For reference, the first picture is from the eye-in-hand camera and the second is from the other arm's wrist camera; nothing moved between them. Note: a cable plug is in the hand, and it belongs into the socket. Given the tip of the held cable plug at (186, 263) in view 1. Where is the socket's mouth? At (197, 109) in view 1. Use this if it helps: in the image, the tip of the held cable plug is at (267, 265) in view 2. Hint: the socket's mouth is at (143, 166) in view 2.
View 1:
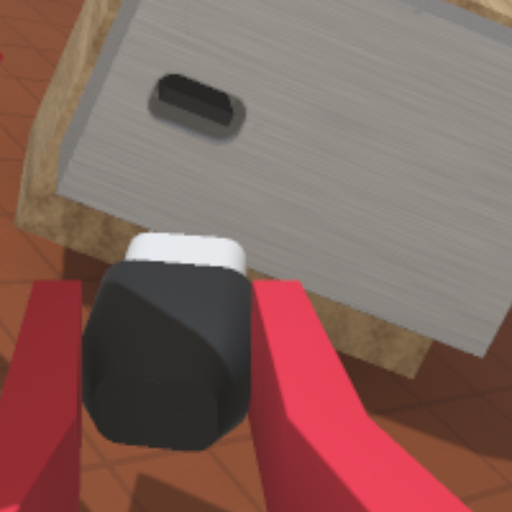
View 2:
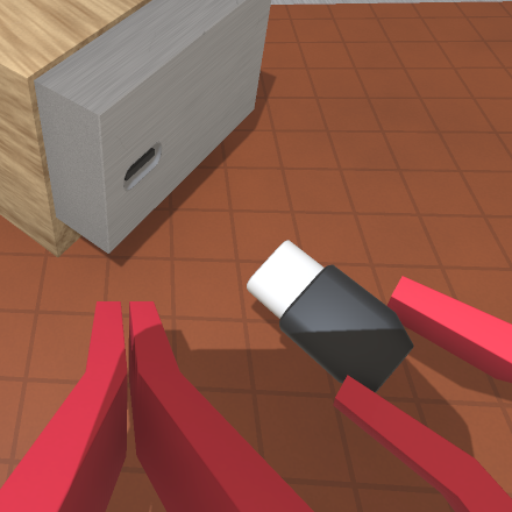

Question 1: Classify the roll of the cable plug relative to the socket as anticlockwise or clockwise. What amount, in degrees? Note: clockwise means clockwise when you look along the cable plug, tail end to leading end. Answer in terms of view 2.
22.6° anticlockwise
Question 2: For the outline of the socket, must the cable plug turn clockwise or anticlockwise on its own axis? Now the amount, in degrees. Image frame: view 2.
22.6° clockwise
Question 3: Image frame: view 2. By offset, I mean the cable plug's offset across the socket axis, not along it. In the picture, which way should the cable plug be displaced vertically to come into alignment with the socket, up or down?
Up
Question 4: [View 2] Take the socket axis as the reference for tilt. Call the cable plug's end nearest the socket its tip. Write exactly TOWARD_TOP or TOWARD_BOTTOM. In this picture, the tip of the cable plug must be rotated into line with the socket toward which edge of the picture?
TOWARD_BOTTOM
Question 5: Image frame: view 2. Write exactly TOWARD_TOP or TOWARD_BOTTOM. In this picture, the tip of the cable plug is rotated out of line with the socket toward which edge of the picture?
TOWARD_TOP
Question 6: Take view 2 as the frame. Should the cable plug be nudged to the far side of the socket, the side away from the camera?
No
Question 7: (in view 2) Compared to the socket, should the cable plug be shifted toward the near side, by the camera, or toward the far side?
Toward the near side, 4.8 mm.
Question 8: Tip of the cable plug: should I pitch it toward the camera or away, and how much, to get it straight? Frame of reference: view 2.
Toward, 3.8°
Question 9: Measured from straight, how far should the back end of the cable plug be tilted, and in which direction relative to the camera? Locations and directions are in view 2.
3.8°, away from the camera
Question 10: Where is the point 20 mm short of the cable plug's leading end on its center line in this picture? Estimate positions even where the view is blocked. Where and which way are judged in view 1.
(168, 349)
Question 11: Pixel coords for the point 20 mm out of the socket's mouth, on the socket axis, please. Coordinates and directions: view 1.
(208, 160)
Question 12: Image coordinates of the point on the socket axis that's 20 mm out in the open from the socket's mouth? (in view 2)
(207, 202)
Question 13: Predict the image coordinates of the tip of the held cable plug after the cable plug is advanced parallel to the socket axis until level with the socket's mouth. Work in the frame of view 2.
(139, 188)
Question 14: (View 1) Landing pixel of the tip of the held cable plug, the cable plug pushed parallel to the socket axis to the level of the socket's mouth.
(169, 143)
